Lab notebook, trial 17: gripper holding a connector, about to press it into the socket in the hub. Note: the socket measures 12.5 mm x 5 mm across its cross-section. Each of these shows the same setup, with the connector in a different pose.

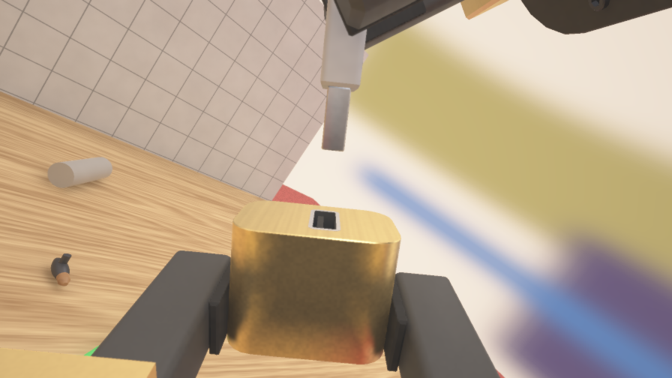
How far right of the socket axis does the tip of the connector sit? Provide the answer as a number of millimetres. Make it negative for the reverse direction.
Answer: 0
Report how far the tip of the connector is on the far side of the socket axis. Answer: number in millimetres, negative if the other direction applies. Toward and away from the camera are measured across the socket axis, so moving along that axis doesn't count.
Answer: 0
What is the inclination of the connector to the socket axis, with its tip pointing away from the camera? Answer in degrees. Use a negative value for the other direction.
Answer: 0
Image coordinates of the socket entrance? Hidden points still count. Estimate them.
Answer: [324, 219]

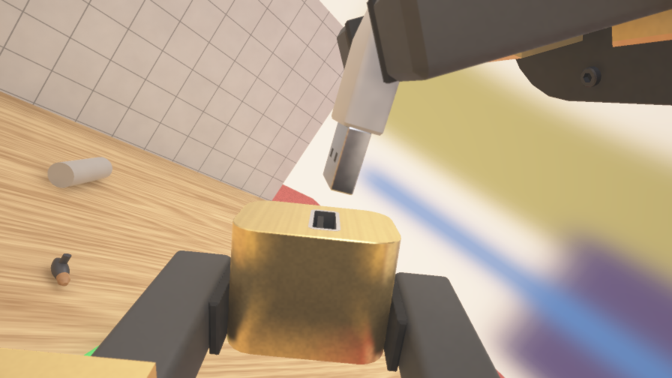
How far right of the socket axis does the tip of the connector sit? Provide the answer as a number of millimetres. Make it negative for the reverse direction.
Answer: 2
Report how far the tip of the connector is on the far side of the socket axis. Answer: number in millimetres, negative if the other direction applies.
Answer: -5
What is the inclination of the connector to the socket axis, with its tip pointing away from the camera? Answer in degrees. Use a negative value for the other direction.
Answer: 0
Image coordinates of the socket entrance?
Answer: [324, 219]

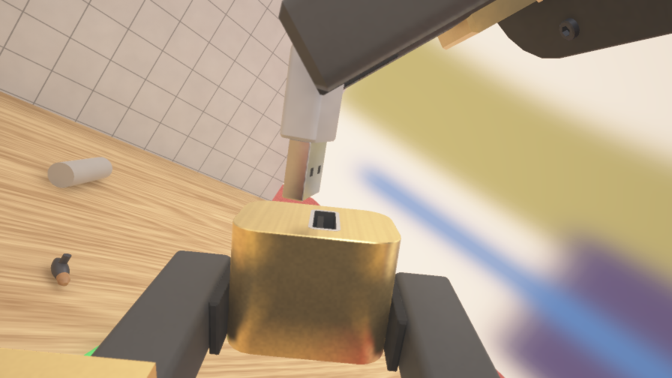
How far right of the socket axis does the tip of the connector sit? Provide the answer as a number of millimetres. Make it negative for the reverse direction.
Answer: -6
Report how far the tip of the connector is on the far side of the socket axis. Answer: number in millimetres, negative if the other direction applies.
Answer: 0
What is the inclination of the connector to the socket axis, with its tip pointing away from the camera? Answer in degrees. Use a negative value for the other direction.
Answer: -1
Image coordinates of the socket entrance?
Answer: [324, 219]

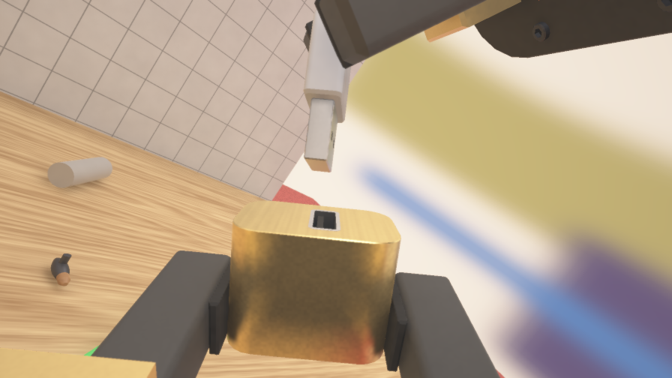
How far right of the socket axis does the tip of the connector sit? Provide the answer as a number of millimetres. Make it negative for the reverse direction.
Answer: -2
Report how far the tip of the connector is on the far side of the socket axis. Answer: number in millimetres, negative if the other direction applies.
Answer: -4
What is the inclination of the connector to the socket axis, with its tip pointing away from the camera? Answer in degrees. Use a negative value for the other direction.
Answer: -20
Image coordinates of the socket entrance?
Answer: [324, 219]

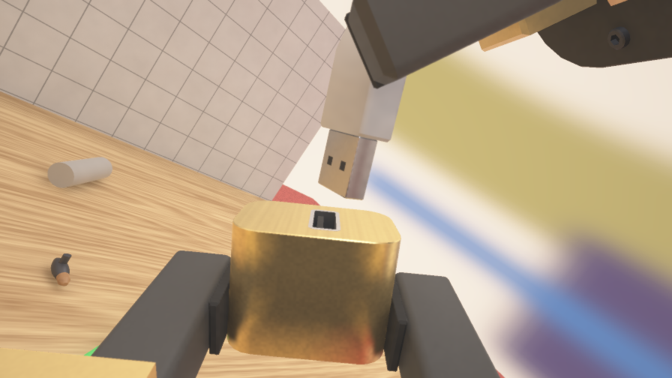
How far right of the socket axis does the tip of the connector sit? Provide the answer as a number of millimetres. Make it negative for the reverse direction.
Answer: 2
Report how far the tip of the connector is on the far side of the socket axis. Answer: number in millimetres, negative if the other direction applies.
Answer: -3
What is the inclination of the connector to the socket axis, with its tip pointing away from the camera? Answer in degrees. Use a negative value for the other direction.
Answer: -2
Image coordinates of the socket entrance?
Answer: [324, 219]
